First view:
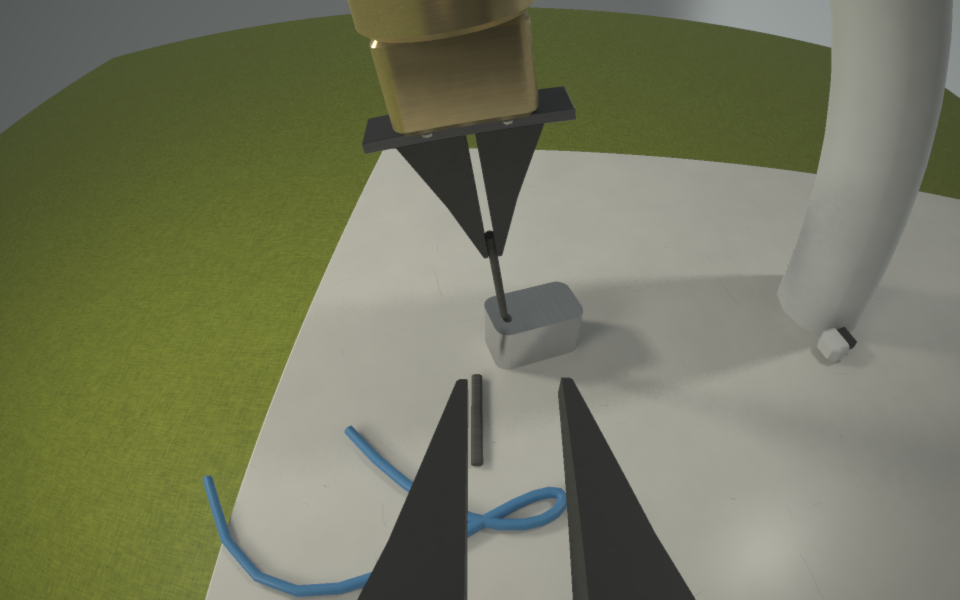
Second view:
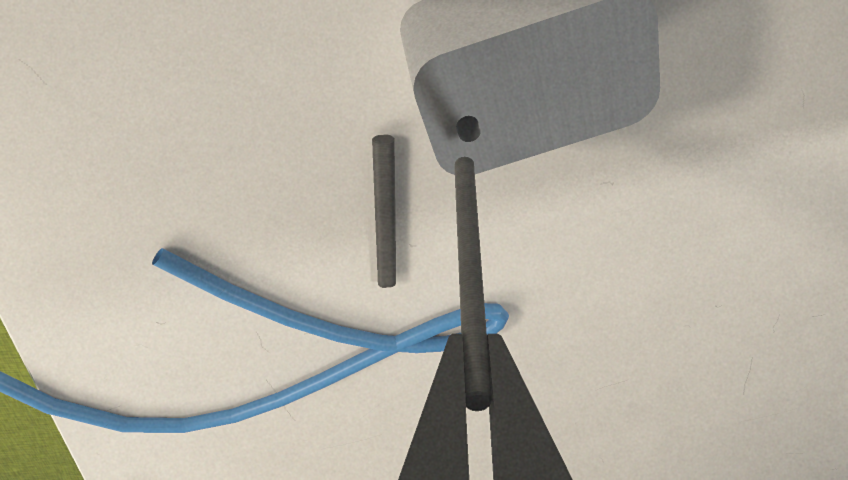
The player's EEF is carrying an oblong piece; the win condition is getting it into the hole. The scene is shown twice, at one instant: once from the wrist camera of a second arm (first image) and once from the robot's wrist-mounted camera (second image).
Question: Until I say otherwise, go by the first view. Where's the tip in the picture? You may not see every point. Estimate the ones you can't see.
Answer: (503, 314)

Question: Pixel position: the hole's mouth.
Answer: (507, 318)

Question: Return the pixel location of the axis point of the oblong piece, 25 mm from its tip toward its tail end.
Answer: (498, 286)

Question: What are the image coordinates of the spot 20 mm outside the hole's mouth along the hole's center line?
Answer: (507, 294)

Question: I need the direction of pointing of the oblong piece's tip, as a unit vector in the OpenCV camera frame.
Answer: [0.15, 0.66, 0.74]

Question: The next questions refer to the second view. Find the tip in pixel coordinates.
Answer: (464, 166)

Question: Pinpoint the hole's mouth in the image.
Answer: (468, 129)

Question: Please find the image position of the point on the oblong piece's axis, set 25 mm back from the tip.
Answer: (468, 238)

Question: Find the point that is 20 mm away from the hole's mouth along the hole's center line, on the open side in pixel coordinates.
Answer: (483, 174)

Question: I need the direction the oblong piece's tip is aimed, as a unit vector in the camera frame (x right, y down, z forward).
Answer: [0.00, -0.73, 0.68]

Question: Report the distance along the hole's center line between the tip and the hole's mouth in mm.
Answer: 8.8 mm

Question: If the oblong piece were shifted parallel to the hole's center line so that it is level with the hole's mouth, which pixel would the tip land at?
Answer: (458, 146)

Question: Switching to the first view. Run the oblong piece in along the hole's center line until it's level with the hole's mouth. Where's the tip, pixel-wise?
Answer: (503, 324)

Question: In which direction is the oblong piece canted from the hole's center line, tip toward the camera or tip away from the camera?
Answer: away

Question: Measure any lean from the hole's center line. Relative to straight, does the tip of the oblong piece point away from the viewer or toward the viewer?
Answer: away

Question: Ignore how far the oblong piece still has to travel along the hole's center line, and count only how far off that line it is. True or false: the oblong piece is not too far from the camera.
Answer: True

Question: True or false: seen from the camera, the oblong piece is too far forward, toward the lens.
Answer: True

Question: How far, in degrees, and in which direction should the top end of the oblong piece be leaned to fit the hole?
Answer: 7° to the right

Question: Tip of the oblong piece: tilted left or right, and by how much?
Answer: Right by 7°

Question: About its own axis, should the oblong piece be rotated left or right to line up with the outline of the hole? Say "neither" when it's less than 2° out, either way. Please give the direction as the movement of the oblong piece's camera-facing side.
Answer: right

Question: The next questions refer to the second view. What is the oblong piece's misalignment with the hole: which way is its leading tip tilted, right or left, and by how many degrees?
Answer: Right, 9 degrees

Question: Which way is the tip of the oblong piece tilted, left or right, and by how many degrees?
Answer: Right, 9 degrees

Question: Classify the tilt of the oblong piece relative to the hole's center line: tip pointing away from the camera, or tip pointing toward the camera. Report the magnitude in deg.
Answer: 3° toward

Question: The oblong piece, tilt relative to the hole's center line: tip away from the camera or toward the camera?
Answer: toward
